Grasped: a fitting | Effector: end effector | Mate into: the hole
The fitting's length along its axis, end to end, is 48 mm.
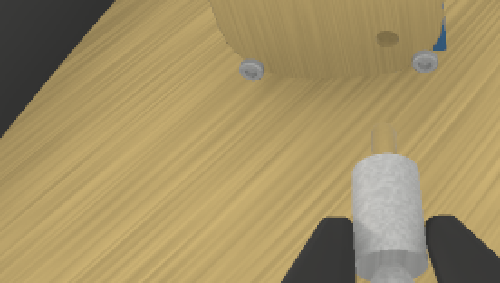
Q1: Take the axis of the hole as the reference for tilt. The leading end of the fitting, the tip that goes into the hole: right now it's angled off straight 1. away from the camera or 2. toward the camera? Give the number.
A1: 1
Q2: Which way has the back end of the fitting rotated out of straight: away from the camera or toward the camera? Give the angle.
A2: Toward the camera, 2.2°
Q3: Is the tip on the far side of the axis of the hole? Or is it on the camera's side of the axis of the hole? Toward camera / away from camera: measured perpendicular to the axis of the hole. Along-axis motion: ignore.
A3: Far side
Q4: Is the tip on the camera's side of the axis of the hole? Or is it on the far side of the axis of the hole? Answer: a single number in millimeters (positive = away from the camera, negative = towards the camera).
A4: +2.7
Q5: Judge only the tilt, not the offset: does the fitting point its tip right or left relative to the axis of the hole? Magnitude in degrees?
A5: Left, 3.9°
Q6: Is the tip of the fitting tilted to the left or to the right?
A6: The tip is tilted to the left.
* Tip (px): x=383, y=128
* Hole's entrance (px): x=387, y=39
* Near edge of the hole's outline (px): x=387, y=30
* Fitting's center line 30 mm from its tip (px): x=389, y=245
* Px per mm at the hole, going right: 4.1
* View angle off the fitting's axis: 50.0°
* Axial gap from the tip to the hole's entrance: 25.9 mm
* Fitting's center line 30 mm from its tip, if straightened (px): x=378, y=247
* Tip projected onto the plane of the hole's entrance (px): x=385, y=46
